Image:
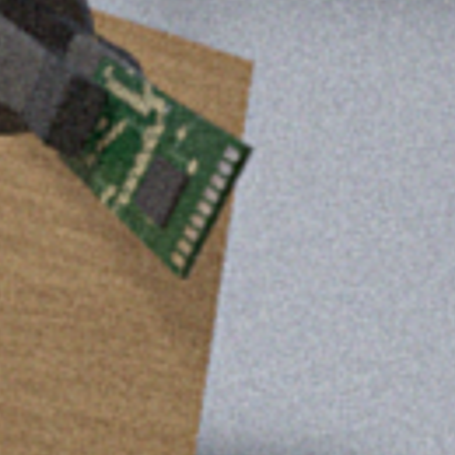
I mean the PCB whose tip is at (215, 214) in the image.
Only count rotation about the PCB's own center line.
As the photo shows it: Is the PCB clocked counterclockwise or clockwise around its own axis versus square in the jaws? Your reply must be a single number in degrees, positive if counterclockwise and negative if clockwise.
1

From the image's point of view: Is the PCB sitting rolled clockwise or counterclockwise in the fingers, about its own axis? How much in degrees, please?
1 deg counterclockwise
